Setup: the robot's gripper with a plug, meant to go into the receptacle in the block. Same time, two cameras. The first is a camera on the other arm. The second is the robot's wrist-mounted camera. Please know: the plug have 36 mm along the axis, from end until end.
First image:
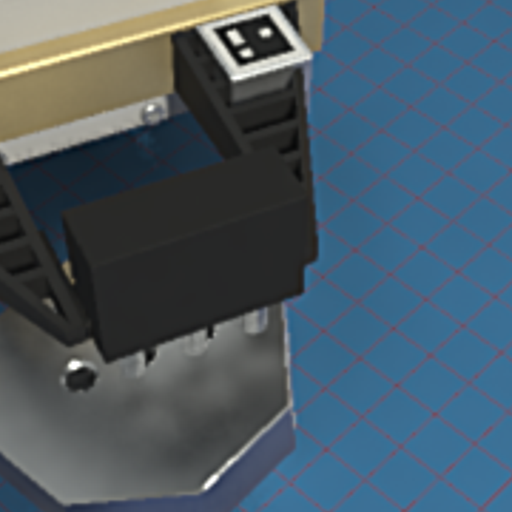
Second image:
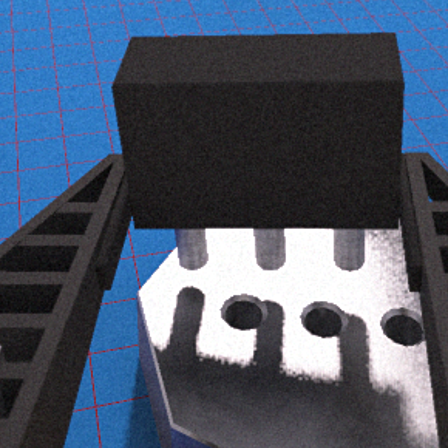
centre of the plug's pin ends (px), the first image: (193, 345)
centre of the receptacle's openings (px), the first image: (140, 351)
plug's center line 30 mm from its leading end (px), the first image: (187, 229)
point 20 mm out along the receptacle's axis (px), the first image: (121, 283)
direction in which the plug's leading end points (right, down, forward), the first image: [-0.06, 0.57, 0.82]
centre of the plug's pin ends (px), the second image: (270, 260)
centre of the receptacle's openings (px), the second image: (323, 319)
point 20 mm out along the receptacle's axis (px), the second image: (336, 217)
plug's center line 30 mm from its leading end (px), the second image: (261, 96)
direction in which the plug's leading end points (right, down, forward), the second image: [0.05, 0.87, 0.49]
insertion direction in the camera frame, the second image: [-0.05, 0.86, 0.51]
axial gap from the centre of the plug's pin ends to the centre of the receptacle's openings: 4.5 mm
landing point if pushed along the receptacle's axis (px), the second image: (269, 281)
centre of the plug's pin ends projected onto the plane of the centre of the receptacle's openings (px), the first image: (197, 359)
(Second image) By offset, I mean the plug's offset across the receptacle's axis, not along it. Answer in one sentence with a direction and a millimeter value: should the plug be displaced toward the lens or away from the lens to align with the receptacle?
It should be displaced 6.3 mm toward the lens.
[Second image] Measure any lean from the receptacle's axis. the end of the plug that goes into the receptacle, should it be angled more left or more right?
left
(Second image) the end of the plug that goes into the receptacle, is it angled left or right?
right
